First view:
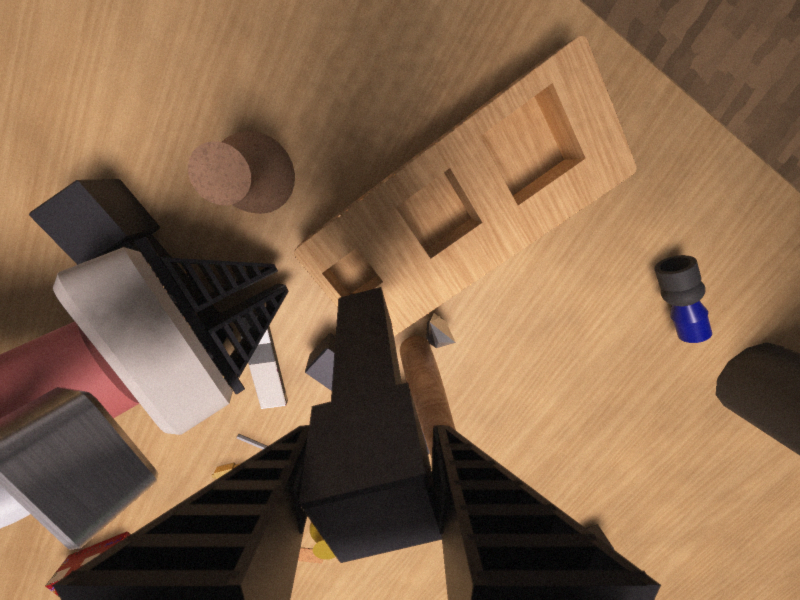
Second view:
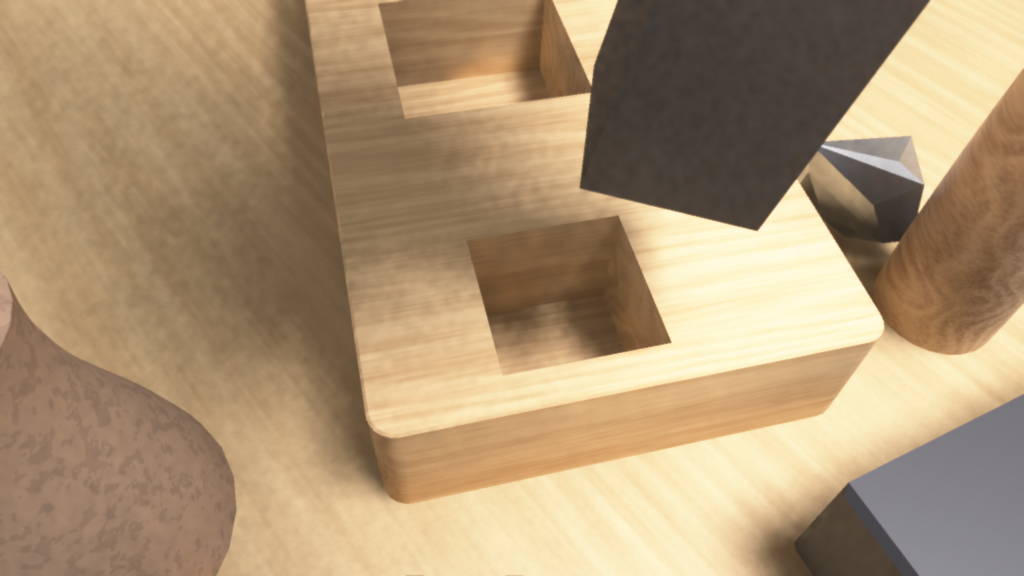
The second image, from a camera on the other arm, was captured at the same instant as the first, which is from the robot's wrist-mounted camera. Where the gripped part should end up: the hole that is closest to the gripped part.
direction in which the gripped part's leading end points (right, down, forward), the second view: [-0.20, 0.54, 0.82]
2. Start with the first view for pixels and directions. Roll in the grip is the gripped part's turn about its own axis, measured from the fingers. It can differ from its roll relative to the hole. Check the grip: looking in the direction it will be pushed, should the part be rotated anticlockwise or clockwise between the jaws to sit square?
It should be rotated clockwise between the jaws.
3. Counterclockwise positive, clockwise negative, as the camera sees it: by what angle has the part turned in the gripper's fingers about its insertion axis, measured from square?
13°
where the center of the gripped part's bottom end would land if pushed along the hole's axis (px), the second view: (636, 275)
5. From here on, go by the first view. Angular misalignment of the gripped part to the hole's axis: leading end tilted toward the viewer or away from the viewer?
toward
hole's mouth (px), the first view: (352, 277)
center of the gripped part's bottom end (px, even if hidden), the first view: (365, 309)
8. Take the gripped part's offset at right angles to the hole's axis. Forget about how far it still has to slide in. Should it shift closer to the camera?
Yes
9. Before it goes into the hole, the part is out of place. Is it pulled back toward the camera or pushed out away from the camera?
Pushed out
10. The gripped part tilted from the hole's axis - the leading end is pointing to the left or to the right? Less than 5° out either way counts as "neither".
neither
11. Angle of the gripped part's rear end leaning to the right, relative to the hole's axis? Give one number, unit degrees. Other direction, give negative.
+1
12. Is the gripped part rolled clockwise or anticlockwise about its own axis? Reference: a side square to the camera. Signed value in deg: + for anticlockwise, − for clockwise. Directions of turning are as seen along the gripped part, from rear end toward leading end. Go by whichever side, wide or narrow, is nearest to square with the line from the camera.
+13
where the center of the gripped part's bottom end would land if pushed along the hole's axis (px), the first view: (365, 292)
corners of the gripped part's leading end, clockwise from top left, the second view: (598, 79), (739, 115), (744, 227), (586, 189)
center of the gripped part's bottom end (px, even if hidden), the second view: (668, 150)
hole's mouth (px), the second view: (564, 289)
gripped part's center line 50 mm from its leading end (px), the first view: (369, 373)
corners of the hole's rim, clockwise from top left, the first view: (321, 273), (357, 247), (383, 282), (348, 306)
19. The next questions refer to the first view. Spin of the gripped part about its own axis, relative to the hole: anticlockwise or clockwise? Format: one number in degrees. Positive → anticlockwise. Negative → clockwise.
-21
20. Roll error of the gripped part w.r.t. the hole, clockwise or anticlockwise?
clockwise
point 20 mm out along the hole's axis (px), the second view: (576, 202)
